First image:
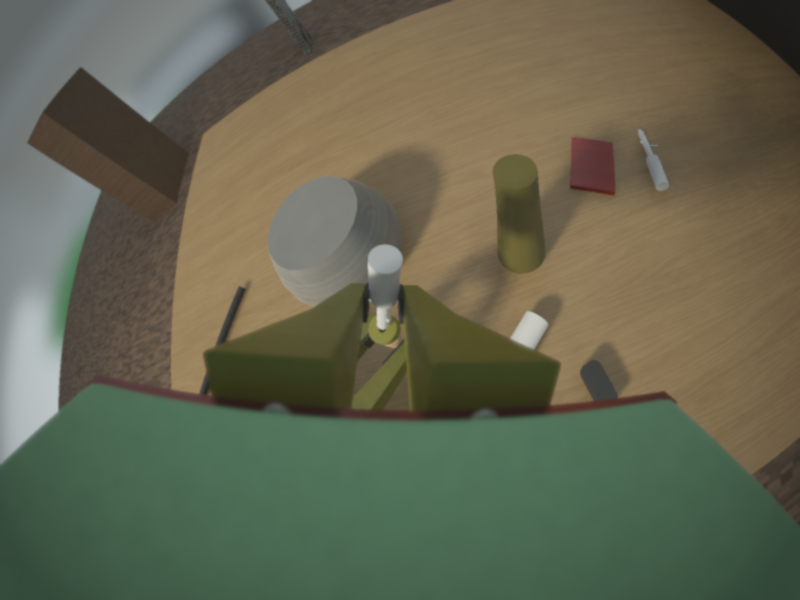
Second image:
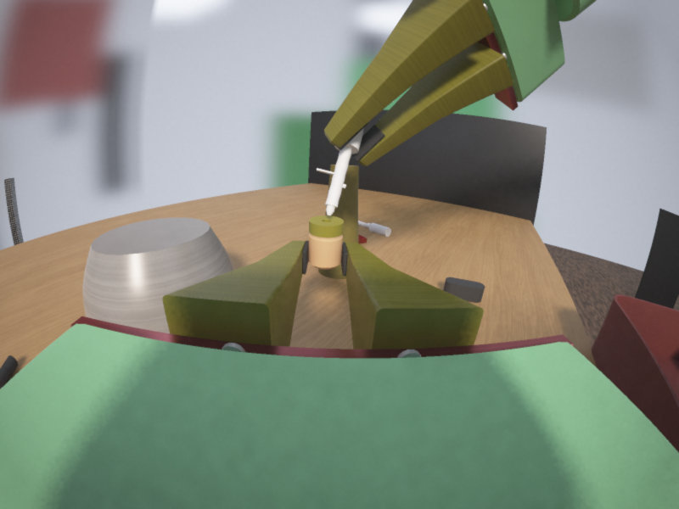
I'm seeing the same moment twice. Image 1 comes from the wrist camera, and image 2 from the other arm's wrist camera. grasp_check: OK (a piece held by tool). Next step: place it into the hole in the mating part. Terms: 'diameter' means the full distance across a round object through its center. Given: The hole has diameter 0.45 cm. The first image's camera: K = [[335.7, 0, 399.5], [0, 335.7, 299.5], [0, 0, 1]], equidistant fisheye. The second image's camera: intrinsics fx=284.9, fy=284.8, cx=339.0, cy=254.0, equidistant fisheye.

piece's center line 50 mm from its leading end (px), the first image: (384, 282)
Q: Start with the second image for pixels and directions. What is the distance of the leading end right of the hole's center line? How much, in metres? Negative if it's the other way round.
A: 0.001
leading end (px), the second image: (328, 215)
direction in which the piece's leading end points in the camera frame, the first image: [-0.06, 0.44, 0.90]
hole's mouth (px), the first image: (382, 328)
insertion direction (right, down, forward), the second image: [-0.06, 0.91, 0.41]
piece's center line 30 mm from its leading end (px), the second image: (343, 161)
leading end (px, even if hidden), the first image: (382, 327)
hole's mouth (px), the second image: (326, 220)
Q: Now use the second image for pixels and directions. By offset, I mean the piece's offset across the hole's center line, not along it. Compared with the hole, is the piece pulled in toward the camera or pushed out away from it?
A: Pushed out
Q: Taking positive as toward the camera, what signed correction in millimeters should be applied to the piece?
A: +1 mm
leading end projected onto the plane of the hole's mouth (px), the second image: (328, 219)
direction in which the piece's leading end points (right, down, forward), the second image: [-0.24, 0.97, -0.04]
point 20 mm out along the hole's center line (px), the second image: (328, 181)
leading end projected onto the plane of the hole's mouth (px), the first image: (384, 327)
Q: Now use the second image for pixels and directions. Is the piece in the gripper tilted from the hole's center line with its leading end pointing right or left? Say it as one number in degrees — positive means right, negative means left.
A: -12
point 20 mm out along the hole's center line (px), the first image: (365, 321)
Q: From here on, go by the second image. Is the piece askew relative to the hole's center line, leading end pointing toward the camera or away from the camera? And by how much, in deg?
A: toward, 26°
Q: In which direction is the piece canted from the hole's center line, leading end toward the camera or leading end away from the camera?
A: toward
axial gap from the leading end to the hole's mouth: 0.002 m
